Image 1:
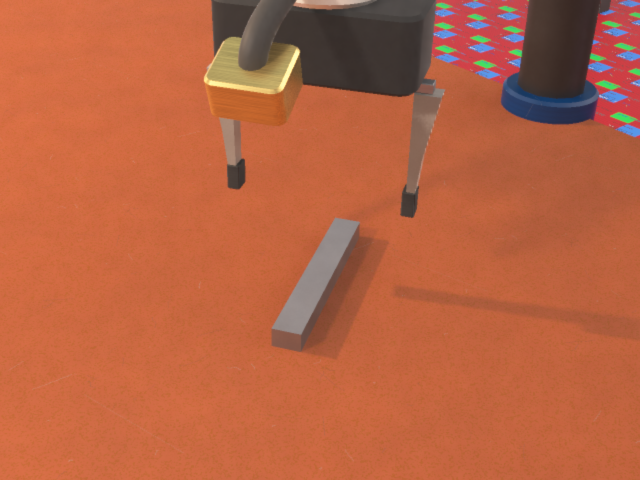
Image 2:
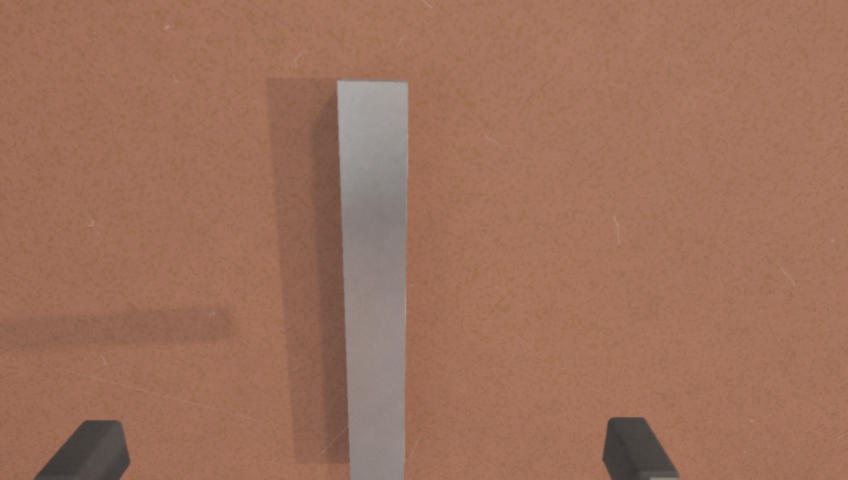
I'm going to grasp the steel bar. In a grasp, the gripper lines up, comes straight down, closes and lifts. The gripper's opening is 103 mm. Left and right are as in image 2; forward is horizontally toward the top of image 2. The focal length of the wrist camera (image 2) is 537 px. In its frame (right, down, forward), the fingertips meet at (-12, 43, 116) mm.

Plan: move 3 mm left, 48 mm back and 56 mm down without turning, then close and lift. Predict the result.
It's held firmly, and lifts cleanly.
